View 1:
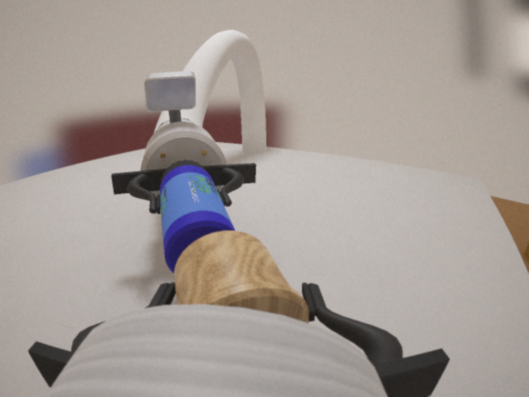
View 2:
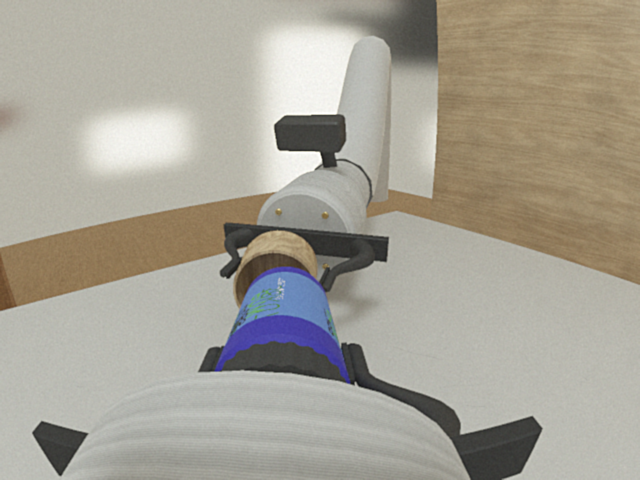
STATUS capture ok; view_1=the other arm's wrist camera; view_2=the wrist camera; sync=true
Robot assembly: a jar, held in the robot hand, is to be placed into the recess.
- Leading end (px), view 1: [204, 256]
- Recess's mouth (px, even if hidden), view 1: [223, 273]
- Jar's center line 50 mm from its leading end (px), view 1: [191, 207]
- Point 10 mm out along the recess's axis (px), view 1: [219, 260]
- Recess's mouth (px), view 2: [275, 291]
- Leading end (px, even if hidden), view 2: [286, 305]
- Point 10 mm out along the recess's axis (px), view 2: [273, 298]
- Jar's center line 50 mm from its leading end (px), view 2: [283, 355]
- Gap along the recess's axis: 17 mm
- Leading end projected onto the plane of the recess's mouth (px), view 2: [287, 292]
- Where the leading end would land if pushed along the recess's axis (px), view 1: [209, 277]

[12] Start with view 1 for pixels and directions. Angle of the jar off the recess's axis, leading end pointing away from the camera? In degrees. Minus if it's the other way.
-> 4

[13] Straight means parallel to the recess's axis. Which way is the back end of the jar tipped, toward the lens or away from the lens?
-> Toward the lens

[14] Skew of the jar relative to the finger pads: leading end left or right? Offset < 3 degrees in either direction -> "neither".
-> neither
